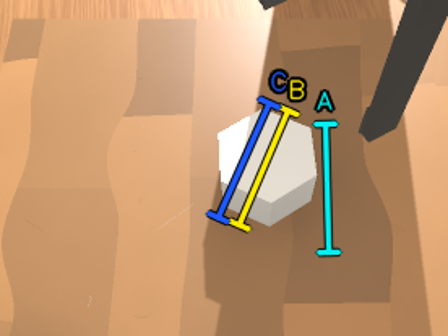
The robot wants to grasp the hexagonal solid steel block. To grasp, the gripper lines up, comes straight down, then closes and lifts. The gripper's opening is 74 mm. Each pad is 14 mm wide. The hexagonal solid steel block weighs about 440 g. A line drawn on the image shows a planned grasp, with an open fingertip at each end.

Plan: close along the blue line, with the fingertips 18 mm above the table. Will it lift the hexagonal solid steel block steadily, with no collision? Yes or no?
Yes
